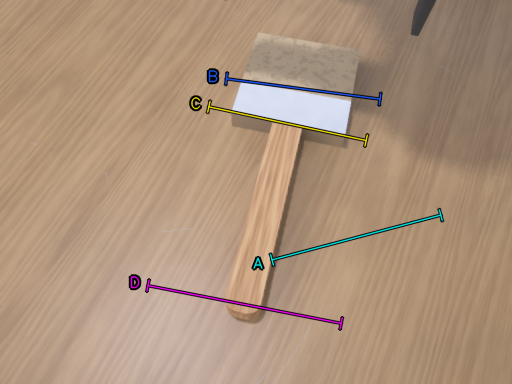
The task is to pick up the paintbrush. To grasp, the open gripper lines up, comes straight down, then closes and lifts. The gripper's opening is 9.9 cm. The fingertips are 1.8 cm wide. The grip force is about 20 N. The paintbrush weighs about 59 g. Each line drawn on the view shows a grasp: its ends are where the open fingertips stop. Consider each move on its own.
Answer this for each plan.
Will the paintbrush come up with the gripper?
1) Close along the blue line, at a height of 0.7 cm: Yes.
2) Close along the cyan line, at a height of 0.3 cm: No.
